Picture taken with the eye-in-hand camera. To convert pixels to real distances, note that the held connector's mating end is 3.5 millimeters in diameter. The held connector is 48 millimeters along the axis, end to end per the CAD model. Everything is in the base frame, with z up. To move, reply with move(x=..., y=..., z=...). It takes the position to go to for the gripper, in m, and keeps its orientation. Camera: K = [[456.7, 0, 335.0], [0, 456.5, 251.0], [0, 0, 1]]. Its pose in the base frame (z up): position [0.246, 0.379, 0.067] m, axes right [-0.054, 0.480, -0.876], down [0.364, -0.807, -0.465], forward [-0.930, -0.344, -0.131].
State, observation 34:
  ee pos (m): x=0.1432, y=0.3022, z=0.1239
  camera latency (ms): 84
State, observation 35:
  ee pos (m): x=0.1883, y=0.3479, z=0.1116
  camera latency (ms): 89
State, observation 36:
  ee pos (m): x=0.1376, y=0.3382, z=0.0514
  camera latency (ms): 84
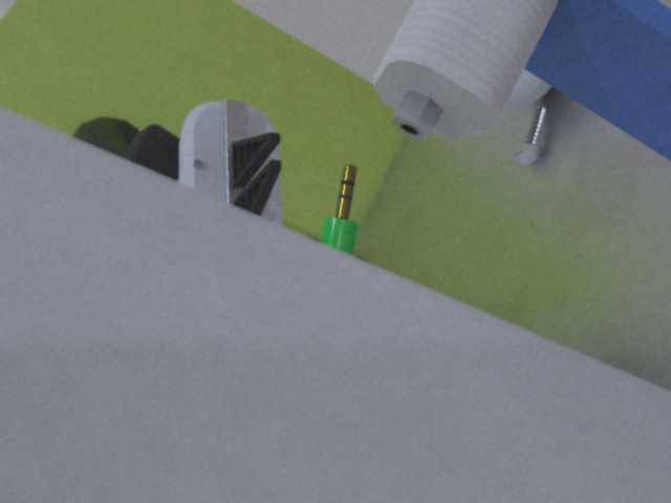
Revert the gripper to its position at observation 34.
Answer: move(x=0.1432, y=0.3022, z=0.1239)
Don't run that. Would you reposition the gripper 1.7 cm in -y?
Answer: move(x=0.1376, y=0.3212, z=0.0514)
